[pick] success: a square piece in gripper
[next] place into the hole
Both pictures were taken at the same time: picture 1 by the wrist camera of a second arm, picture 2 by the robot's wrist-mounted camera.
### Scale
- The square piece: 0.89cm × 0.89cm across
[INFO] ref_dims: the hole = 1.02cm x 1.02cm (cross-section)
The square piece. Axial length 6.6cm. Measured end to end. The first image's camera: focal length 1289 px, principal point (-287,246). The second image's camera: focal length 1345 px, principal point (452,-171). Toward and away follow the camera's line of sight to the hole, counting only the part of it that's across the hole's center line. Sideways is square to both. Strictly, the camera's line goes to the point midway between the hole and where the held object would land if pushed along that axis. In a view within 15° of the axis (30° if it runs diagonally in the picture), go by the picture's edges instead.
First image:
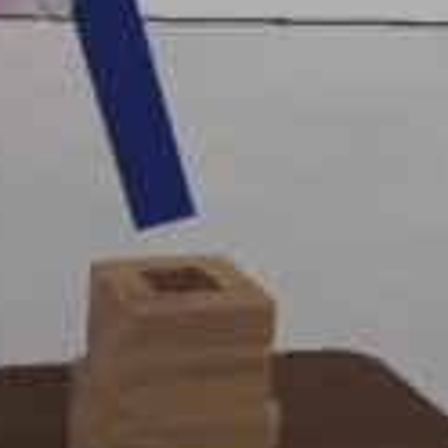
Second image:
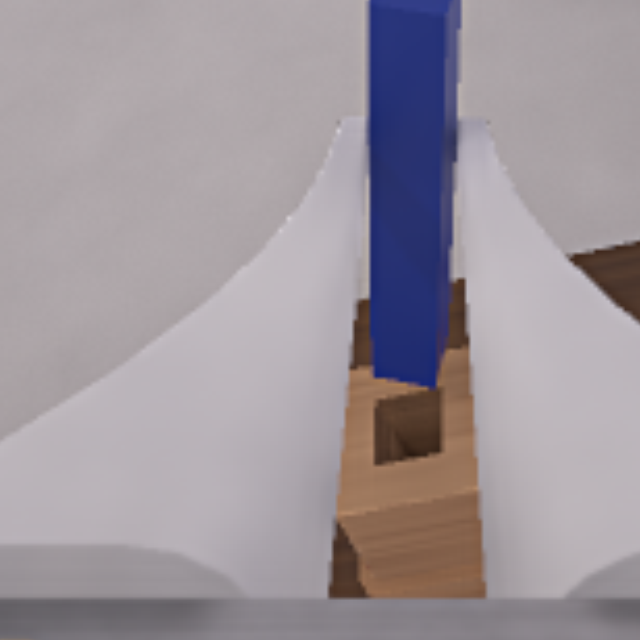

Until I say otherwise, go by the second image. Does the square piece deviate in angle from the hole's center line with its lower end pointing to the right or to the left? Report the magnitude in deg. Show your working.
Lower end at (410,354)
50 mm back along its center line: (414,88)
If it were straight, that would be at (279,108)
The difference has a component of 126.0 px to the right
At about 8.56 px/mm, that's 126.0 / 8.56 = 14.7 mm
Its top leans asin(14.7 / 50) = 17° that way, so its lower end points to the left
So: 17 deg left

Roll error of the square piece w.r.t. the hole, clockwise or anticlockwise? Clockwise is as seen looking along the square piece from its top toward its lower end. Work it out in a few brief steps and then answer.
Across its lower end, its midline runs from (379,348) to (442,360)
Matched to the hole, that would run from (378,354) to (442,354)
So it's rolled about 12° clockwise
So: clockwise

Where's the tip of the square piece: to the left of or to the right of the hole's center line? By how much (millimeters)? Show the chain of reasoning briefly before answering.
Lower end at (410,354), hole at (408,426)
Gap along the axis ≈ 12.3 mm
Pushed straight in, it lands at (437,404)
Its miss has a component of 36.1 px to the right
Scale that way ≈ 7.21 px/mm
Offset = 36.1 / 7.21 = 5.0 mm
So: 5.0 mm right

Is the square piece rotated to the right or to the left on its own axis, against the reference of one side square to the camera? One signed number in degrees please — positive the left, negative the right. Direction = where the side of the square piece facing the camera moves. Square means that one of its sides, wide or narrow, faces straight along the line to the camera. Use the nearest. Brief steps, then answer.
Across its lower end, its midline runs from (379,348) to (442,360)
Square to the camera, that would run from (378,354) to (442,354)
So it's rolled about 12° to the left
So: 12

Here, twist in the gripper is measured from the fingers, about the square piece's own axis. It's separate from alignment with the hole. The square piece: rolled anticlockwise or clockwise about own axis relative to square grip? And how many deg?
12 deg clockwise
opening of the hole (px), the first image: (179,280)
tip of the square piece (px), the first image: (162,212)
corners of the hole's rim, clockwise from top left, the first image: (136,270), (200,267), (224,290), (158,293)
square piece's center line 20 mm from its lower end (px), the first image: (127,93)
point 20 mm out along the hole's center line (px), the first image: (188,157)
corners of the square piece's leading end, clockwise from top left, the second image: (386,321), (448,333), (435,388), (371,376)
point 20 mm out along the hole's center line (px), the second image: (361,343)
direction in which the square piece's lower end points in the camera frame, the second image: [-0.03, 0.84, 0.54]
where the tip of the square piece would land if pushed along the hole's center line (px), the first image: (157,287)
